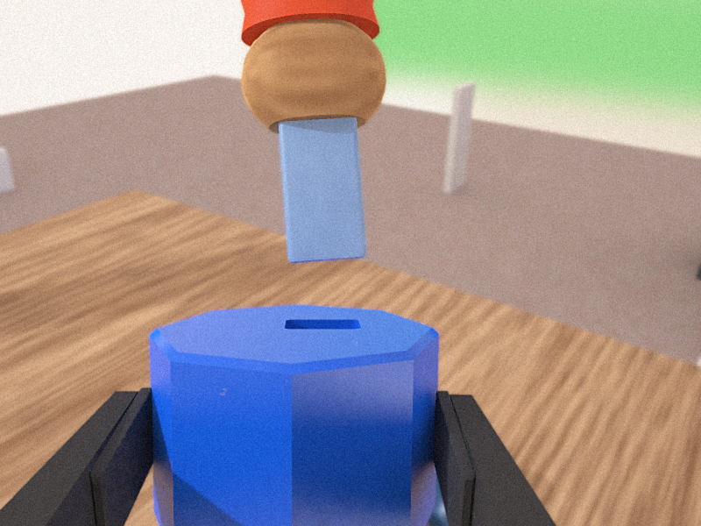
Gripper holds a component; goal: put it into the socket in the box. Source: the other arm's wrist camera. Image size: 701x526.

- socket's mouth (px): [322, 324]
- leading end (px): [327, 259]
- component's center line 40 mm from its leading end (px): [309, 13]
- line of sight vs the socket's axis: 78.5 degrees
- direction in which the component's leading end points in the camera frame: [0.07, 1.00, -0.03]
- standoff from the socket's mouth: 11.3 mm
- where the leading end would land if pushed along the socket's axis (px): [327, 329]
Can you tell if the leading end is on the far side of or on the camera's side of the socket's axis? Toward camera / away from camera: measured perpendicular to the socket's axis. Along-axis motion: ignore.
camera's side
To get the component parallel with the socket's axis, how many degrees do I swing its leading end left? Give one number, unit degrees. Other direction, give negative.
4.4
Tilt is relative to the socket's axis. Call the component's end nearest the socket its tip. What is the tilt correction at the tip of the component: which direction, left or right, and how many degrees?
Left, 4.4°
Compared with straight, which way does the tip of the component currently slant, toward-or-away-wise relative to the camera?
Toward the camera
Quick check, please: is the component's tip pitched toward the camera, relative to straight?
Yes
